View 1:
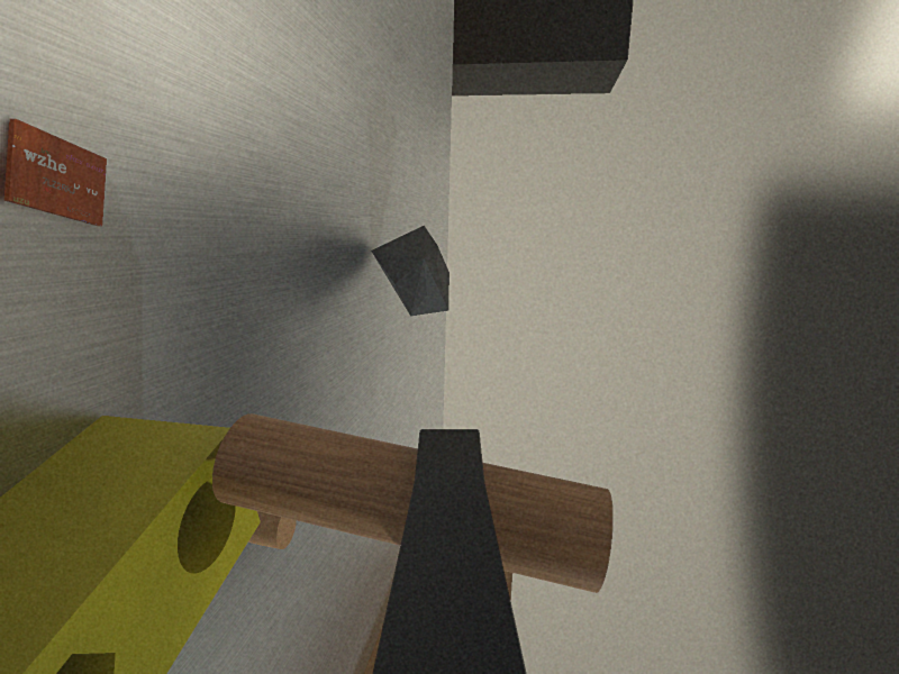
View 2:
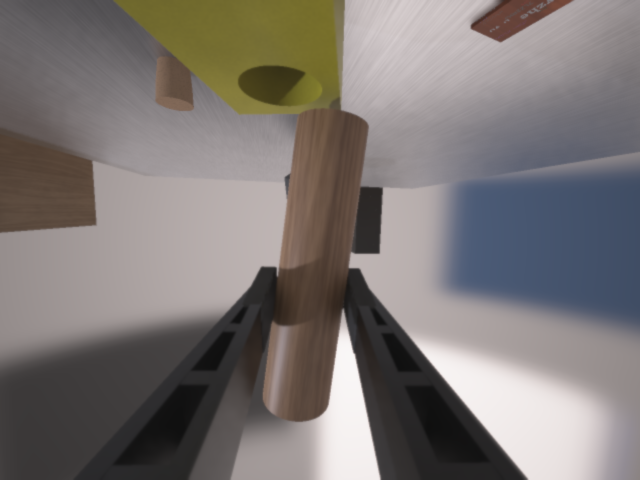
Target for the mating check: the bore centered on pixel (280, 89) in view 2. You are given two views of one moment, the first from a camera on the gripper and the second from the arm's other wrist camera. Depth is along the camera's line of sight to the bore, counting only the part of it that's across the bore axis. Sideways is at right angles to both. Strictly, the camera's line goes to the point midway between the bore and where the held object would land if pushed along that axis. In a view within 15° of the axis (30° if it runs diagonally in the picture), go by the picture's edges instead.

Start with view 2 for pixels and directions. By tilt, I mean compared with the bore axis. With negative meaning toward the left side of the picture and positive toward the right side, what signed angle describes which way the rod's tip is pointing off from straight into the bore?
+6.3°
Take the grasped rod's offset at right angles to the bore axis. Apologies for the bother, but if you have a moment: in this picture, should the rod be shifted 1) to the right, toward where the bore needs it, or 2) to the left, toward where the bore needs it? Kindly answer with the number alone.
2
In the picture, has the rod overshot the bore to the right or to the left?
It has overshot to the right.
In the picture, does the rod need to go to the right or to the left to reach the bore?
It needs to go to the left.
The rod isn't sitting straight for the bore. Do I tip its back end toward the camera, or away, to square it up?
Away
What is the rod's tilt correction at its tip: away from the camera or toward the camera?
The tip needs 1.6° toward the camera.
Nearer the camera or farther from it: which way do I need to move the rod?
Nearer the camera.
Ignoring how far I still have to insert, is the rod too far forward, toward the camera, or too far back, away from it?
It's too far back.
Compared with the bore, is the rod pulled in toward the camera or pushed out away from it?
Pushed out
